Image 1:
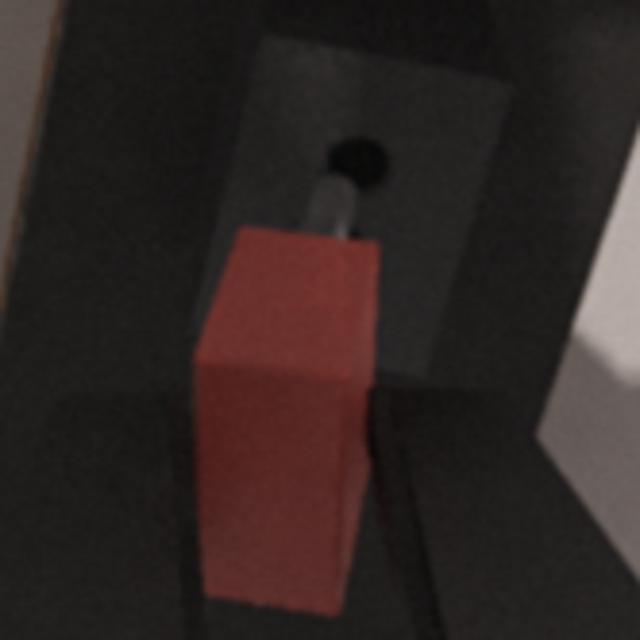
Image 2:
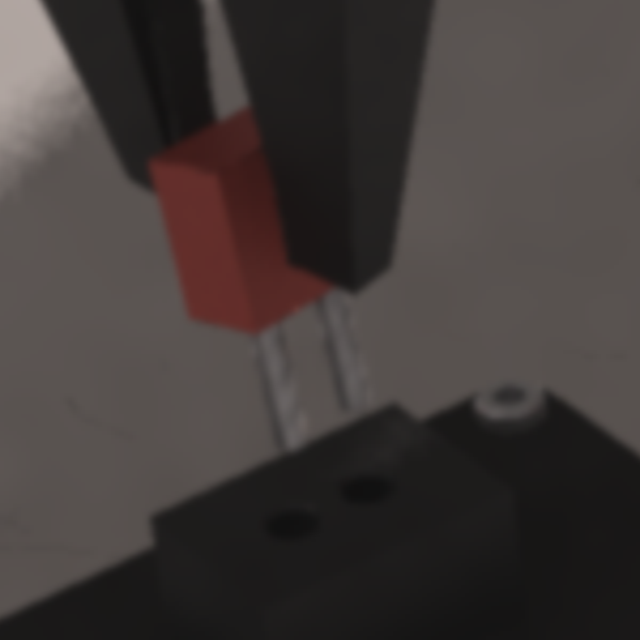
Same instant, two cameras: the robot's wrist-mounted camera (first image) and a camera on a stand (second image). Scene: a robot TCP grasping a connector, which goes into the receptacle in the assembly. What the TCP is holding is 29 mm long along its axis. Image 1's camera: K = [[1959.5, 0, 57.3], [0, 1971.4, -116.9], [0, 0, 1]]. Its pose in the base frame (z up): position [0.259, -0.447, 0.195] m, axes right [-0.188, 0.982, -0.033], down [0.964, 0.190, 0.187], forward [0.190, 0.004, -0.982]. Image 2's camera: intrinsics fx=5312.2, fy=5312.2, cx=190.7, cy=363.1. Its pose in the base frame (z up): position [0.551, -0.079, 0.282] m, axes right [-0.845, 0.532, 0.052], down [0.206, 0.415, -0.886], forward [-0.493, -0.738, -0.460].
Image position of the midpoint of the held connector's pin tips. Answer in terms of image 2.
(324, 422)

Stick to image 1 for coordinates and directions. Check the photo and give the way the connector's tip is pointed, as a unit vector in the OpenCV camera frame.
[0.26, -0.34, 0.90]

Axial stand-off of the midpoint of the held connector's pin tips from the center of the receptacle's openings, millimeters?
7.2 mm

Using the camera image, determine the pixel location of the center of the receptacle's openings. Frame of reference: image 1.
(346, 211)

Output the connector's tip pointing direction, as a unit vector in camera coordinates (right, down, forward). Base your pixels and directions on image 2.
[0.23, 0.89, 0.40]

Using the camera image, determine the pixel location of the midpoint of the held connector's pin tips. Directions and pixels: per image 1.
(333, 243)

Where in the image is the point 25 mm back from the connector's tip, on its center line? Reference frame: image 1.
(278, 447)

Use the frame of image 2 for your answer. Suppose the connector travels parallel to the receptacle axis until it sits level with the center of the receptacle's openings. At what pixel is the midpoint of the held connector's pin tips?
(332, 488)

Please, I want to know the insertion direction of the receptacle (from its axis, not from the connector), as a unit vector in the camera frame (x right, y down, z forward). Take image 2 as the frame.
[0.12, 0.83, 0.55]

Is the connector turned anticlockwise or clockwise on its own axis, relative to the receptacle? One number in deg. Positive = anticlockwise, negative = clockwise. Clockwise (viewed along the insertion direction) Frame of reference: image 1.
+12

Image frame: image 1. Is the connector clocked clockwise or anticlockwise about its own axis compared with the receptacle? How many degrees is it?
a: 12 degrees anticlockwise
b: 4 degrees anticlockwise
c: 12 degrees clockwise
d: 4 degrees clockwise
a

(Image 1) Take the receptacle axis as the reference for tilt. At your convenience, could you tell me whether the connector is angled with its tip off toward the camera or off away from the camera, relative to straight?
Away

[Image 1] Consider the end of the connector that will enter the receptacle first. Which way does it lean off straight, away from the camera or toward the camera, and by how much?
Away from the camera, 4°

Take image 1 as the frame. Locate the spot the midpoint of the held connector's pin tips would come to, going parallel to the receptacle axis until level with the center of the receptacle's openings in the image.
(328, 191)

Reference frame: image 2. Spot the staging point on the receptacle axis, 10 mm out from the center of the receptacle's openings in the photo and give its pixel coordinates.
(318, 412)

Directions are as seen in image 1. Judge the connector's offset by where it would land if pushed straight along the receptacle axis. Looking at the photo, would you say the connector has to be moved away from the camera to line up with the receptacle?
Yes

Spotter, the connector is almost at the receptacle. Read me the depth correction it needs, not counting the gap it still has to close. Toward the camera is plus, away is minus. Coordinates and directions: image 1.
-1.9 mm

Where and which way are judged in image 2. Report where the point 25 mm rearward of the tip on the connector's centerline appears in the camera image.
(262, 170)

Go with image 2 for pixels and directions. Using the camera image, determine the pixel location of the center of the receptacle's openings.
(330, 503)

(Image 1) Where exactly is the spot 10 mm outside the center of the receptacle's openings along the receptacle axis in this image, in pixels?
(355, 285)

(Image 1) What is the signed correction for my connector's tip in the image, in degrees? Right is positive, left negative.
-11°

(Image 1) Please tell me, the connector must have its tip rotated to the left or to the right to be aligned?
To the left.
